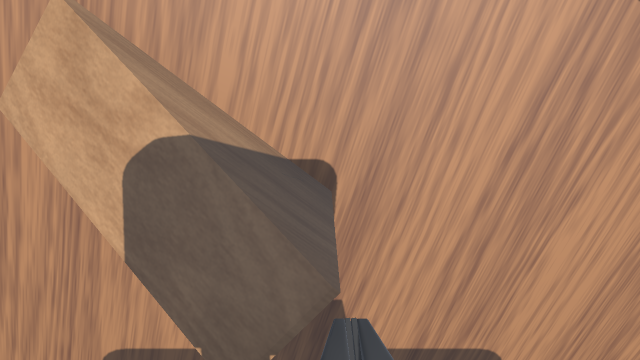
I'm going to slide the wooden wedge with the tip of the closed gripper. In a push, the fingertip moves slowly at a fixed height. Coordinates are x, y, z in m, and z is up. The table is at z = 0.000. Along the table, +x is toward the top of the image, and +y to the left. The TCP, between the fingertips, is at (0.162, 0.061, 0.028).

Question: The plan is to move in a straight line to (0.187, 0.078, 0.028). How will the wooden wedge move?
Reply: It slides, and turns counterclockwise by about 10° (seen from above).
